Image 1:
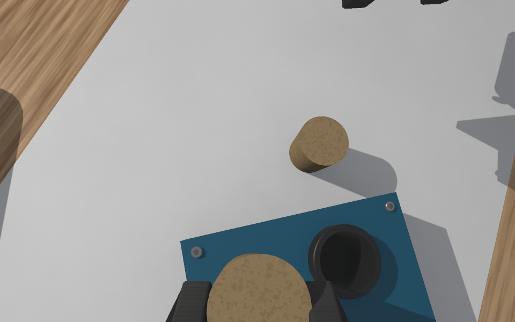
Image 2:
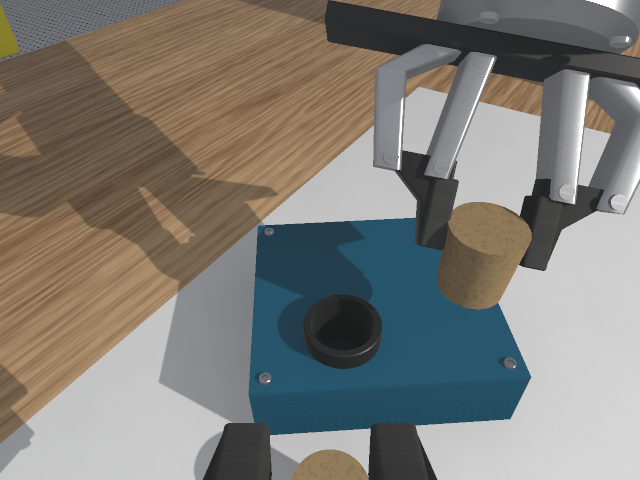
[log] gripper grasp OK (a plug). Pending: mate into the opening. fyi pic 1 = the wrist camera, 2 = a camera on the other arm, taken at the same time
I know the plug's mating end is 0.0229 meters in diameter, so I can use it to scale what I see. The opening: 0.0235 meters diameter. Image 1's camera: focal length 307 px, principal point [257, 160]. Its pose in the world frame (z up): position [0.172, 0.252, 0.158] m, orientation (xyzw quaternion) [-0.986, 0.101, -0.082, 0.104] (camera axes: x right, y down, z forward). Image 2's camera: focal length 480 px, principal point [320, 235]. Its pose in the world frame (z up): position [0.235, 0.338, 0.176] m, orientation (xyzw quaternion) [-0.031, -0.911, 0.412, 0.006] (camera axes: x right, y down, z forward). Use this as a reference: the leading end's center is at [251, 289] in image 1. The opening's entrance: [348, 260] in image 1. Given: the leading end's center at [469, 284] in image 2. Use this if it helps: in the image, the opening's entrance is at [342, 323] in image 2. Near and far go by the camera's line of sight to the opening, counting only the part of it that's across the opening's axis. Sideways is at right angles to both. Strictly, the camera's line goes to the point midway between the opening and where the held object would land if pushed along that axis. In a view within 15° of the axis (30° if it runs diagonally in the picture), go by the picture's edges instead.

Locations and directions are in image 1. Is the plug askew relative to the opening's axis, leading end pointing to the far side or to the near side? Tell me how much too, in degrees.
Far side, 2°

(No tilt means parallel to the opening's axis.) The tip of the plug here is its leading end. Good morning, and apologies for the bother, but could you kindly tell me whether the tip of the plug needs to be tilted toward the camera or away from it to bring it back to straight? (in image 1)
Toward

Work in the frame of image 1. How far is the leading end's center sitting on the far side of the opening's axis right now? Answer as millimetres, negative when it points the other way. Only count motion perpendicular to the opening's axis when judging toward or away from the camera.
-35.4

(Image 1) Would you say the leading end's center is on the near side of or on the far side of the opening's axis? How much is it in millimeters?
Near side, 35.4 mm
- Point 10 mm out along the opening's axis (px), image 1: [359, 263]
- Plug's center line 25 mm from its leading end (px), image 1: [259, 308]
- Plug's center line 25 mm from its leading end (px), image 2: [489, 227]
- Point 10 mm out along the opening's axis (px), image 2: [343, 305]
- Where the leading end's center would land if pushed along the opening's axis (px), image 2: [458, 323]
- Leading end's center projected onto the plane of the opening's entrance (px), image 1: [244, 279]

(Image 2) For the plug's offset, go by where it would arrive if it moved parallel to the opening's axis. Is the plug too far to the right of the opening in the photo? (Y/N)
Y

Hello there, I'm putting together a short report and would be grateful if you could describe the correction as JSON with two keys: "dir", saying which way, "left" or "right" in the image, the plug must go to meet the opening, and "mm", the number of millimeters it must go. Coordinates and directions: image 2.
{"dir": "left", "mm": 40.7}
